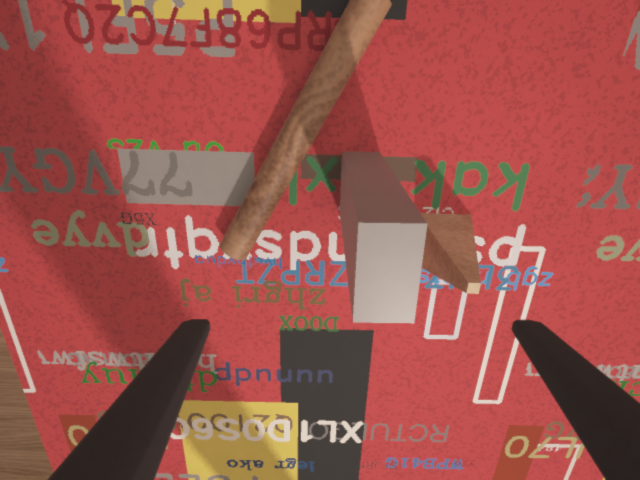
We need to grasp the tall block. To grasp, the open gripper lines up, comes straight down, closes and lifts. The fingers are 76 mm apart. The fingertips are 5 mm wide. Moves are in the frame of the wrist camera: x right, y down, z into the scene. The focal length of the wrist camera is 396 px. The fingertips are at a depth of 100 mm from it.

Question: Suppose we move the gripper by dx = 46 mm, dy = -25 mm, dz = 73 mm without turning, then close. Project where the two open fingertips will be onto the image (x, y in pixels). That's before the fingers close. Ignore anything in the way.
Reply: [361, 231] and [535, 231]

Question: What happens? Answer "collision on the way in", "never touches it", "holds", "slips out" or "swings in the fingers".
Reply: collision on the way in
